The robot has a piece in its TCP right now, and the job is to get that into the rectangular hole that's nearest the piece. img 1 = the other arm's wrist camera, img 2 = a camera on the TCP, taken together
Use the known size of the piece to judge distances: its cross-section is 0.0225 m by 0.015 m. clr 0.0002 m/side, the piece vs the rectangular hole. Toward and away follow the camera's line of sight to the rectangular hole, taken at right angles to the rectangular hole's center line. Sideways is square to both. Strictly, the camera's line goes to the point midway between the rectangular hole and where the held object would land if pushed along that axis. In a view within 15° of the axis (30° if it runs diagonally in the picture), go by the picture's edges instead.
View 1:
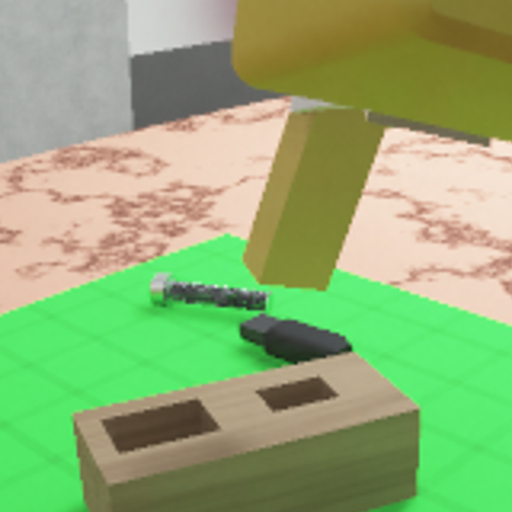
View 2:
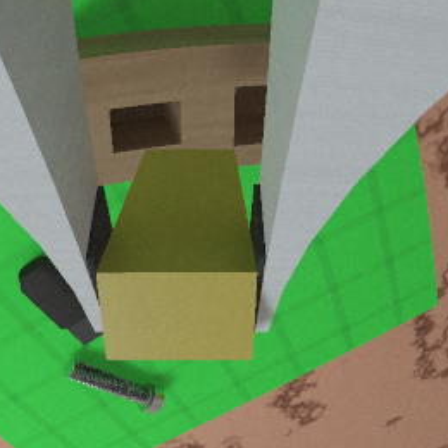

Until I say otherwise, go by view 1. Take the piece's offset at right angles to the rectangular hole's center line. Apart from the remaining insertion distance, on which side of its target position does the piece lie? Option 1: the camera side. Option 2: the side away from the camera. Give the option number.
1
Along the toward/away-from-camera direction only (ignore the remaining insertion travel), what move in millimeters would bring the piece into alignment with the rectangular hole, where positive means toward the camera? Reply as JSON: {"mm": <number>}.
{"mm": -2.4}
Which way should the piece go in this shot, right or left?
It should go right.
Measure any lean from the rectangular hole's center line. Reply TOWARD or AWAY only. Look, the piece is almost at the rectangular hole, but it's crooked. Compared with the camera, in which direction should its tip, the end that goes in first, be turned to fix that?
TOWARD
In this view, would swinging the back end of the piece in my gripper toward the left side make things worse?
No
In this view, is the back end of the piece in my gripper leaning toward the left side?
No
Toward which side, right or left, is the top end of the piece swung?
right
